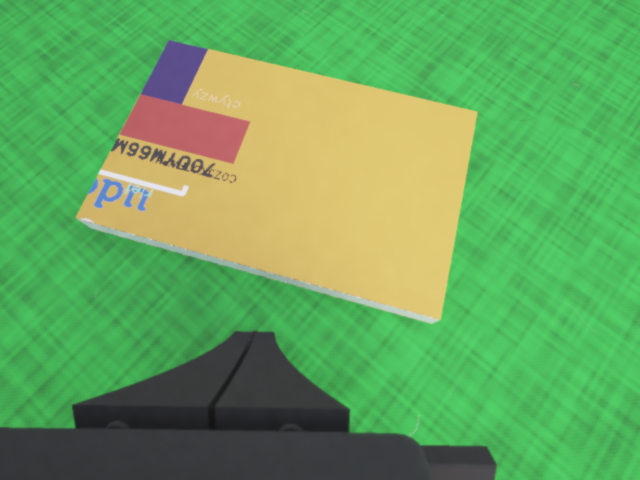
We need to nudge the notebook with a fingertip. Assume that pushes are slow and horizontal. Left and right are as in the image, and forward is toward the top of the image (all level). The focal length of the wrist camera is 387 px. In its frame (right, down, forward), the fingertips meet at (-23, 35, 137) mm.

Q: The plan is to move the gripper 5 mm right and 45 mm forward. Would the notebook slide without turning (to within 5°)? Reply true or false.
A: true
